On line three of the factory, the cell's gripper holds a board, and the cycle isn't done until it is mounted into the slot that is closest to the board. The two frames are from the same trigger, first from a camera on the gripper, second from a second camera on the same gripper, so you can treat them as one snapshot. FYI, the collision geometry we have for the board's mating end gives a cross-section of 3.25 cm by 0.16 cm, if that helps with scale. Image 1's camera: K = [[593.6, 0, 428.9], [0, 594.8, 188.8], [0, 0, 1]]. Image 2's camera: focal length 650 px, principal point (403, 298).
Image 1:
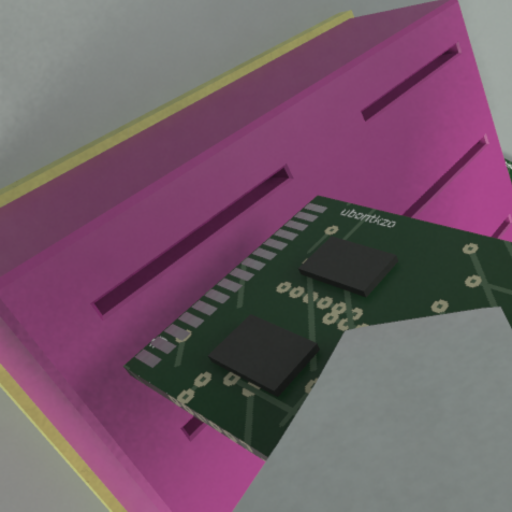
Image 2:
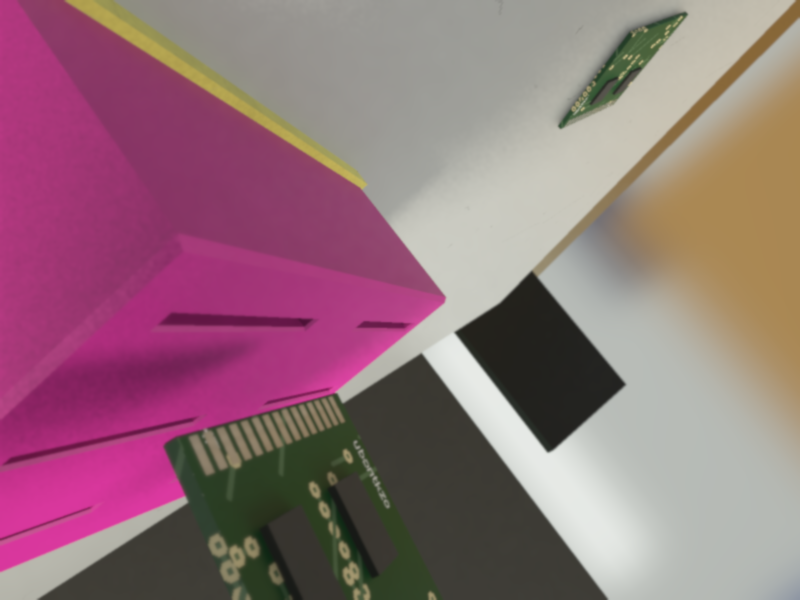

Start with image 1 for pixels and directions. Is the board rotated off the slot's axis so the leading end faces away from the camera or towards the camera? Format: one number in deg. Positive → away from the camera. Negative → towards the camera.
-6.2
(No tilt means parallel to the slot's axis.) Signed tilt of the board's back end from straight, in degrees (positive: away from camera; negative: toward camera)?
+6.2°
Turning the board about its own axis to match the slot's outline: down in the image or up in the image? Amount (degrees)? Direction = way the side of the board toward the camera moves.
up, 2.9°
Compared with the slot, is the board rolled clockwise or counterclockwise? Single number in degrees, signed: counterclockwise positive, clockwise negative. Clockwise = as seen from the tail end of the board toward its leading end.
2.9
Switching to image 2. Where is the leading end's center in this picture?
(268, 412)
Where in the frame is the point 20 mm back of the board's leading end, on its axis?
(354, 588)
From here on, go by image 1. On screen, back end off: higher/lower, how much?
Lower, 6.1°
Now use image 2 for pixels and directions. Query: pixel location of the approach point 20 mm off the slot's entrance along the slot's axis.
(353, 468)
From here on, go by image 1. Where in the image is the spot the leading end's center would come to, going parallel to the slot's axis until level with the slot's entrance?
(193, 264)
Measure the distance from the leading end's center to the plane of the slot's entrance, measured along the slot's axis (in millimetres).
10.0 mm
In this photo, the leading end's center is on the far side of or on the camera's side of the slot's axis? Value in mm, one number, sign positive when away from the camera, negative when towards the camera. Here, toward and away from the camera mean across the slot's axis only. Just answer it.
-0.7
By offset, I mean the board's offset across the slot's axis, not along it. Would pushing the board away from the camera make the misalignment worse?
No
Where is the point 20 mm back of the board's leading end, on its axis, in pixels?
(350, 318)
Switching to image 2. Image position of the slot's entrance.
(252, 324)
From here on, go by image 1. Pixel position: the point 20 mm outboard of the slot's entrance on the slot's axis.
(296, 246)
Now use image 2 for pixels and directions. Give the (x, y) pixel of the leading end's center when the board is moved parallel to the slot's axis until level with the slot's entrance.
(218, 338)
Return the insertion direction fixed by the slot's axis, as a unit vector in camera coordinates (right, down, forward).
[-0.60, -0.78, 0.21]
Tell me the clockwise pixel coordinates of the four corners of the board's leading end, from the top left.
(161, 444), (175, 435), (336, 391), (327, 397)
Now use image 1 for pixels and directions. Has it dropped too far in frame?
Yes
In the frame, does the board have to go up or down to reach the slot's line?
It has to go up in the frame.
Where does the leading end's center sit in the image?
(234, 273)
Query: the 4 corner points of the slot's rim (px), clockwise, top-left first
(95, 304), (285, 167), (290, 177), (104, 316)
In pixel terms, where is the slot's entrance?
(206, 232)
